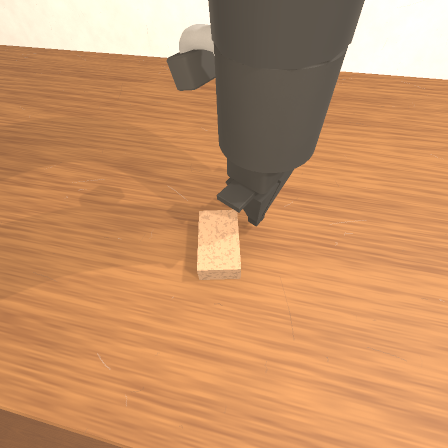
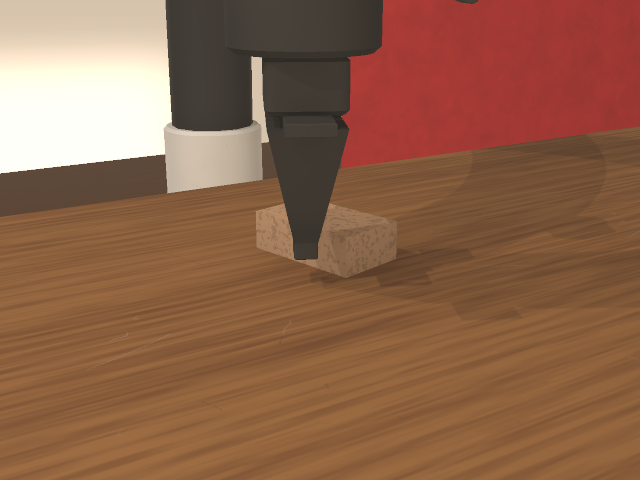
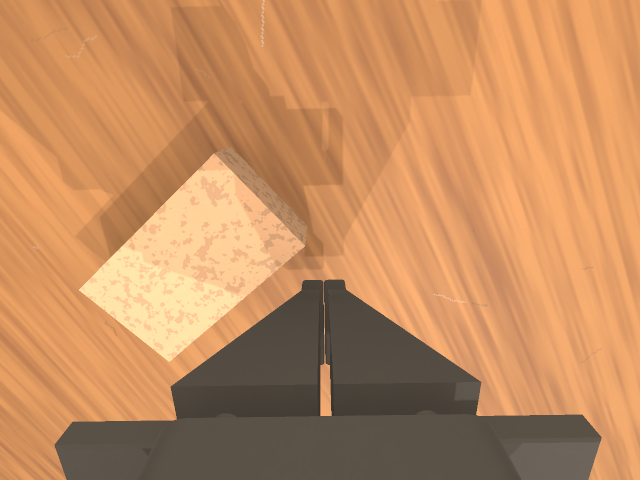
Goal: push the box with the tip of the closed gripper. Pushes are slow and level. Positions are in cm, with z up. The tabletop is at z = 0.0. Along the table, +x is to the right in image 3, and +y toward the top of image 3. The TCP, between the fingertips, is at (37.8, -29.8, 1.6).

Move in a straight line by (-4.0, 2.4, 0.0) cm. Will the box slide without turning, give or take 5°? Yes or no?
No

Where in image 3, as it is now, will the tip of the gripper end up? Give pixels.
(209, 233)

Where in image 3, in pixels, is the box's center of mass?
(199, 256)

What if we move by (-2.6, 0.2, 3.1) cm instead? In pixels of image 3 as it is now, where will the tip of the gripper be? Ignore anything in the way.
(234, 338)
